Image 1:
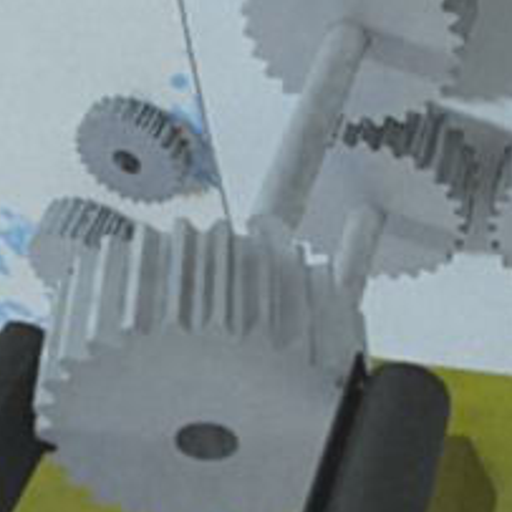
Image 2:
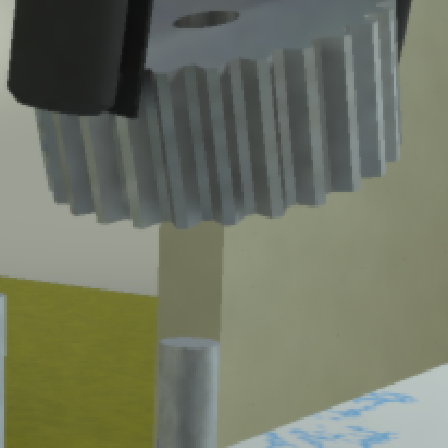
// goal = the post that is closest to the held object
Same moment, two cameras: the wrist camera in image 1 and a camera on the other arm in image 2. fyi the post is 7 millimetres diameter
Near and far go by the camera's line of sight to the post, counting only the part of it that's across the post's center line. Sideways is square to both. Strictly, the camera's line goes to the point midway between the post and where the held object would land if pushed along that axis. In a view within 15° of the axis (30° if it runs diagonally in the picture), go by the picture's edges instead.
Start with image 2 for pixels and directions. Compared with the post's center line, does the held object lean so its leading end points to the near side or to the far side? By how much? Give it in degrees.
Far side, 17 deg
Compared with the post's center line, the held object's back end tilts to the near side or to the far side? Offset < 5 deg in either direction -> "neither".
Near side
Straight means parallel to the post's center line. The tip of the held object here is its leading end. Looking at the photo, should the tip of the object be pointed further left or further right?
It should be pointed further left.
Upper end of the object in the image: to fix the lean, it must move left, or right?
right
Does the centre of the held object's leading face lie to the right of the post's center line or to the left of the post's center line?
Right
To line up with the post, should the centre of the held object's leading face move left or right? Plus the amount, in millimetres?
Left, 3.0 mm
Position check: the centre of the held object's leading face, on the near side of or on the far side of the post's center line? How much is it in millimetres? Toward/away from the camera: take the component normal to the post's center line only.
Near side, 1.2 mm
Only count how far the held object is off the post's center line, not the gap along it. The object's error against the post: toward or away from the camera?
Toward
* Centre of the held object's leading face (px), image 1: (208, 338)
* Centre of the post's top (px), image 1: (269, 231)
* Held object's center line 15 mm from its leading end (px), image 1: (206, 437)
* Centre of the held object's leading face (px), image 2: (222, 160)
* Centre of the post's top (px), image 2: (189, 342)
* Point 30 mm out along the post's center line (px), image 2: (198, 77)
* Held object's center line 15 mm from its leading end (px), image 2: (206, 25)
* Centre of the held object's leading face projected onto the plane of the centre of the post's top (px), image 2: (215, 345)
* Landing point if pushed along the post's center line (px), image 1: (257, 214)
